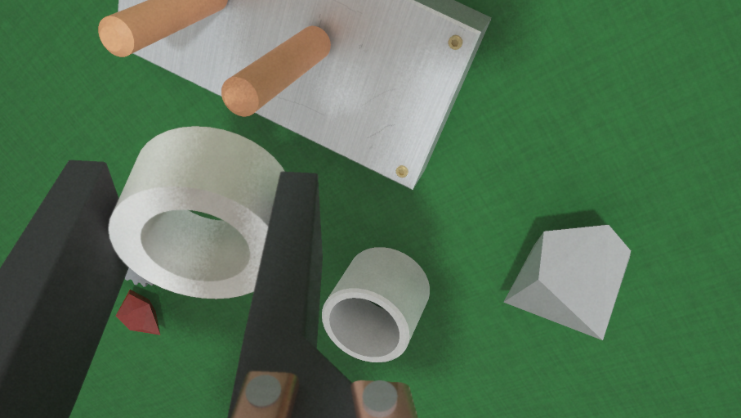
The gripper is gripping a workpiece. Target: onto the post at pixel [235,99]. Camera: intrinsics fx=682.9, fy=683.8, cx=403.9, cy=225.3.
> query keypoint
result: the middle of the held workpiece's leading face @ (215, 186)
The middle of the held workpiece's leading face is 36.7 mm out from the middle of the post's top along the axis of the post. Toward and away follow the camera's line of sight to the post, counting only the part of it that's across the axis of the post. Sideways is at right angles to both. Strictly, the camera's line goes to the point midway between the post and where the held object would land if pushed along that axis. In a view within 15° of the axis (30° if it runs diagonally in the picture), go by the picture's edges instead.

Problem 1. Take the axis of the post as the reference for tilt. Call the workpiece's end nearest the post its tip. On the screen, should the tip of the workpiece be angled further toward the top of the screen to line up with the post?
No

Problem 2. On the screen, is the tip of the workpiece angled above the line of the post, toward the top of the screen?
Yes

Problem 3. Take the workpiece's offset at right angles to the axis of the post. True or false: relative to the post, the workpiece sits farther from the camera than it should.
False

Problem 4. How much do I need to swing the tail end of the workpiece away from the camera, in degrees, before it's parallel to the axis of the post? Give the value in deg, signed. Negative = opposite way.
2.8

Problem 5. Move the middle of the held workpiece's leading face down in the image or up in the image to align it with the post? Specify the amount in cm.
Up, 1.17 cm

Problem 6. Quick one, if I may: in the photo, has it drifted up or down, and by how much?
Down, 11.7 mm
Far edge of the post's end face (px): (228, 106)
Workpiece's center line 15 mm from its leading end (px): (197, 242)
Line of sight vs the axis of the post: 37.5°
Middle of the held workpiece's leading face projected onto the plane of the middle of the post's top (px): (293, 117)
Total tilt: 21.4°
